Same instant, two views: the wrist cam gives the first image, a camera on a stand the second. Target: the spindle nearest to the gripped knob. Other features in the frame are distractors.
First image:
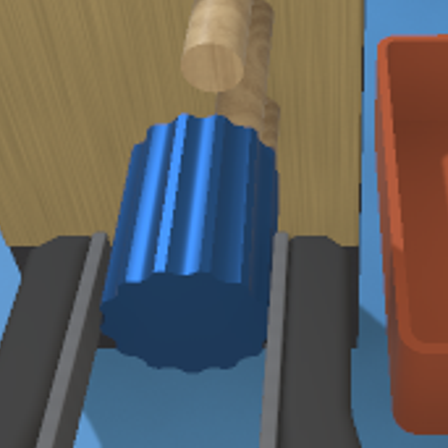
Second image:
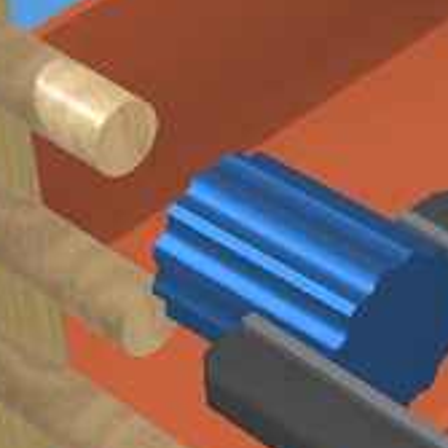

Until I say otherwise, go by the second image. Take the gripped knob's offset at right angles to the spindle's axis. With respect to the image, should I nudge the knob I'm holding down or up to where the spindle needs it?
up

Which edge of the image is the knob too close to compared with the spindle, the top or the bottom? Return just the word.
bottom

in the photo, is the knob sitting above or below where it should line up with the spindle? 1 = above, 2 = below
2

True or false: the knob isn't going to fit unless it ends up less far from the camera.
True

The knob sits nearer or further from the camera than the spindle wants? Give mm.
Further, 3.7 mm.

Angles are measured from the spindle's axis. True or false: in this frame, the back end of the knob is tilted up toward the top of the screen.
True
